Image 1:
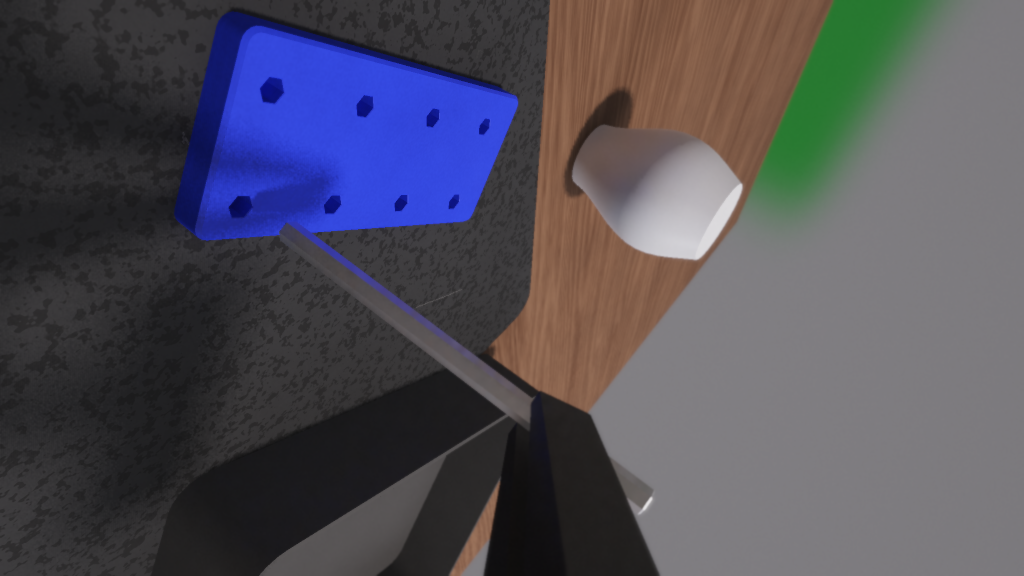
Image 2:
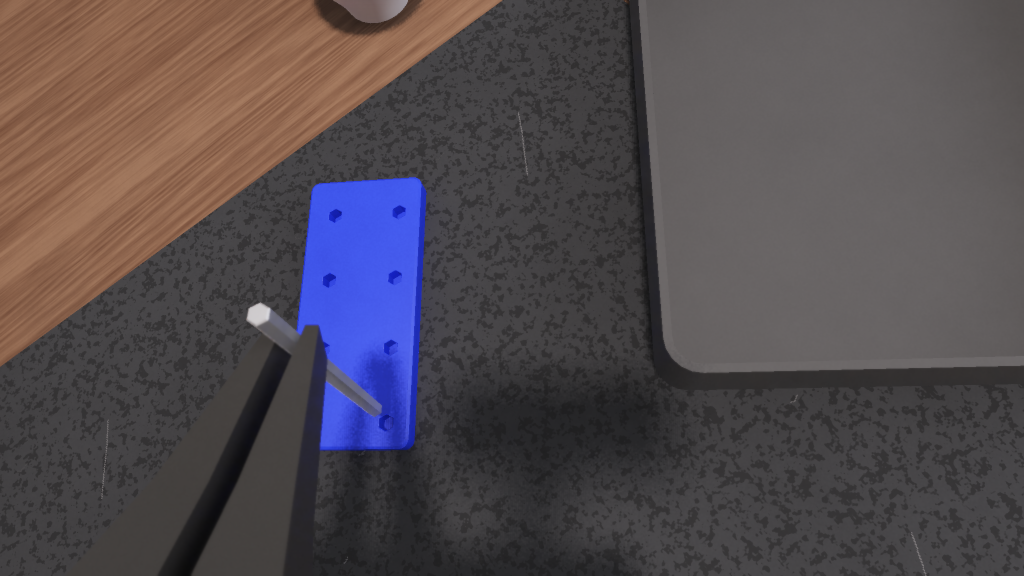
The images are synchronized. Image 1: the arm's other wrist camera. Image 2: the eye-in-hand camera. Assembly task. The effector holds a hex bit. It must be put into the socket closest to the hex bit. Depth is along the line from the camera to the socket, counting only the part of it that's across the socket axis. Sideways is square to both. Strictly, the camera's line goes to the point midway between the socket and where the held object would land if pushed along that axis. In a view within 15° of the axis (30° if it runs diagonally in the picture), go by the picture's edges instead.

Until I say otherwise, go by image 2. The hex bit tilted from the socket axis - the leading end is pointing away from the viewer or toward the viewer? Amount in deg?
away, 2 degrees
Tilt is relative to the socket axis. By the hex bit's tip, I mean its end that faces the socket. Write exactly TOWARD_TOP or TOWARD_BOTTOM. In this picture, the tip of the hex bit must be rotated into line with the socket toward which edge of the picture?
TOWARD_TOP
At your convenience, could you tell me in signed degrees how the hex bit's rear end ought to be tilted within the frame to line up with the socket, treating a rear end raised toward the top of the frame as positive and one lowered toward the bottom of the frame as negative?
-7°
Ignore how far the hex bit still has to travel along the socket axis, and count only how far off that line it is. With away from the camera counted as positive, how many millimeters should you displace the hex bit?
-1.1 mm
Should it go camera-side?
Yes.
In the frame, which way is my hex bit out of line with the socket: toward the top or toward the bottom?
top
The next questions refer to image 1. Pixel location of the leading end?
[287, 229]
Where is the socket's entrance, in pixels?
[241, 207]
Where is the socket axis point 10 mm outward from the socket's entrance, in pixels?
[273, 231]
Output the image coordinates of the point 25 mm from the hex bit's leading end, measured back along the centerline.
[379, 300]
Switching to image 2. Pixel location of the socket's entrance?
[385, 422]
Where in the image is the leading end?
[375, 409]
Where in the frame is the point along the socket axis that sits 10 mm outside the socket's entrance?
[375, 419]
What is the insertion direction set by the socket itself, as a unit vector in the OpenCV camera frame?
[0.14, 0.30, 0.95]
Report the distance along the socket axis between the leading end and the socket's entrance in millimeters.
10.3 mm
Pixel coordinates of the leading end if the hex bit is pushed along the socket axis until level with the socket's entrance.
[385, 413]
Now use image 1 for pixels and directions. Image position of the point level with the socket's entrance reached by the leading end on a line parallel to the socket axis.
[254, 205]
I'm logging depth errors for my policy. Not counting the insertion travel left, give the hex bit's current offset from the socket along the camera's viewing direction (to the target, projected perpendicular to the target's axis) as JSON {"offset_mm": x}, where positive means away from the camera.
{"offset_mm": 2.6}
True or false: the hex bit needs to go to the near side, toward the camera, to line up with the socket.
True
